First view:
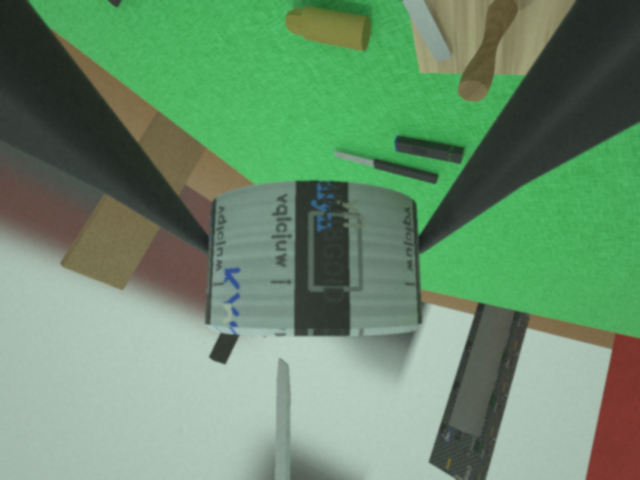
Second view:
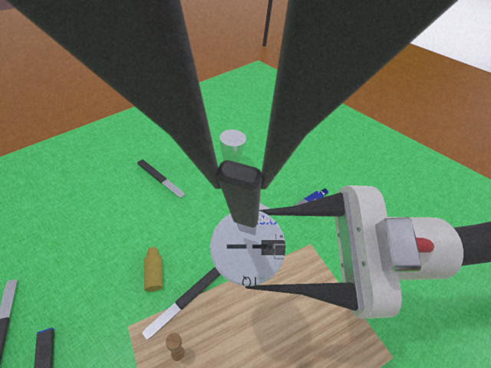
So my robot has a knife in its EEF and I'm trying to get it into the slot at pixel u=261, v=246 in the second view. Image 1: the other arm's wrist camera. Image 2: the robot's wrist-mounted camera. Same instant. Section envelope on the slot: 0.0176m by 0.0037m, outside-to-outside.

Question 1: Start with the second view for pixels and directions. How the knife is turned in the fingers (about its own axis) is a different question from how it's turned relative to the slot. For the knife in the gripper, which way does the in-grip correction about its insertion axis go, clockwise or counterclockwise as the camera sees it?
counterclockwise

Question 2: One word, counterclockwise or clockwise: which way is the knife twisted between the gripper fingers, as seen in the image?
clockwise

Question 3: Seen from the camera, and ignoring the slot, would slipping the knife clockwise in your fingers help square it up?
No

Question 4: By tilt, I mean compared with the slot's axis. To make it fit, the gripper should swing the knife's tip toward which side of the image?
Left

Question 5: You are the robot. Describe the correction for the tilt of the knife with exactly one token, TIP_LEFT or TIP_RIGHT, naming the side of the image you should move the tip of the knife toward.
TIP_LEFT

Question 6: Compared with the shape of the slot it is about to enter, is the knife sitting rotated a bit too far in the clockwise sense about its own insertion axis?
Yes

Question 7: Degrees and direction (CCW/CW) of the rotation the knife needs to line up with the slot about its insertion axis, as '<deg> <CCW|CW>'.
16 CCW

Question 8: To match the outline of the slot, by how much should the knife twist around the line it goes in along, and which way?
Anticlockwise, 16°.

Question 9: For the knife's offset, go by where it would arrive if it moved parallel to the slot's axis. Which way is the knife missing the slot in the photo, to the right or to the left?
It's missing it to the left.

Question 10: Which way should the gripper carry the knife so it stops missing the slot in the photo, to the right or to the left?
It should carry it to the right.

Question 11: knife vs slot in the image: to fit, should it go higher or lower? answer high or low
low

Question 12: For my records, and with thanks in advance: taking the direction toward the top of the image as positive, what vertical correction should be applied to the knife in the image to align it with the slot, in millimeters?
-10.9 mm
